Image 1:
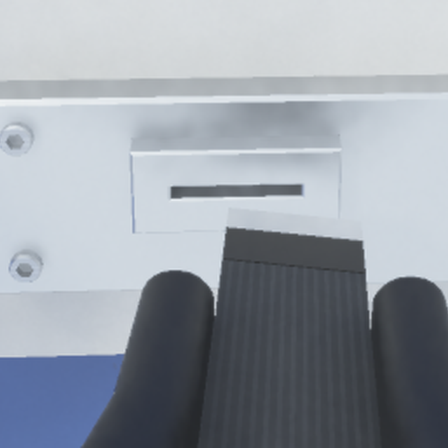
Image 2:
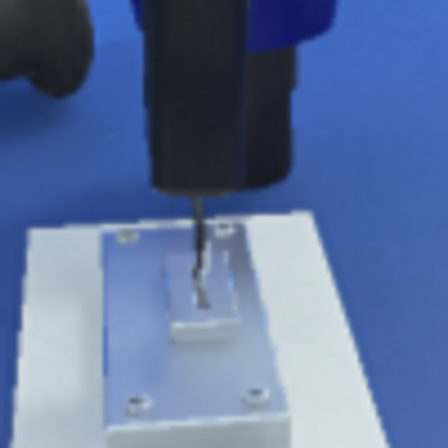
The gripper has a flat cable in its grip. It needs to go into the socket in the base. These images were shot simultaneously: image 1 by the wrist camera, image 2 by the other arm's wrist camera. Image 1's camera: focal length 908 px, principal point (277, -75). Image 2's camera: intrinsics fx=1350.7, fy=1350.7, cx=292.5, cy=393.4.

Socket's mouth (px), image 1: (236, 192)
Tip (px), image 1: (294, 217)
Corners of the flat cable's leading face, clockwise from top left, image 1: (228, 207), (361, 220), (360, 227), (228, 214)
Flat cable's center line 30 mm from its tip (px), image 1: (291, 402)
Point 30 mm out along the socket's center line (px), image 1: (238, 344)
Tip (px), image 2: (204, 269)
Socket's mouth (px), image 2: (199, 285)
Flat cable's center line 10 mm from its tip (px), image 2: (198, 219)
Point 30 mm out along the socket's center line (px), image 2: (192, 140)
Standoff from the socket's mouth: 7.4 mm
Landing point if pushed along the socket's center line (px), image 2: (206, 303)
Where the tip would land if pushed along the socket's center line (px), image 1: (290, 187)
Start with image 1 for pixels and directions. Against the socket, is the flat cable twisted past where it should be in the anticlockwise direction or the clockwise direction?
clockwise
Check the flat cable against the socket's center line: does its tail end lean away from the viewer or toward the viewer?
Away
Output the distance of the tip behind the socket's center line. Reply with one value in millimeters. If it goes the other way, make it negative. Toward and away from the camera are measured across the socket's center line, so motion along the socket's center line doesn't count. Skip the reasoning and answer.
-0.2
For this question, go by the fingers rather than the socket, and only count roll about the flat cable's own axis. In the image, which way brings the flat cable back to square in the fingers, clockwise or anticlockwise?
anticlockwise
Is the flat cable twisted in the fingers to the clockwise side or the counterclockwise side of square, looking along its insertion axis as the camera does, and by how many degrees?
the clockwise side, 5 degrees
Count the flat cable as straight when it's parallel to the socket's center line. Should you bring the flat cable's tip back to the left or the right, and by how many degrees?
The left, 5°
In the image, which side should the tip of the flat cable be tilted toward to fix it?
Left
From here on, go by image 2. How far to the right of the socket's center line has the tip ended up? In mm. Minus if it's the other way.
1.0
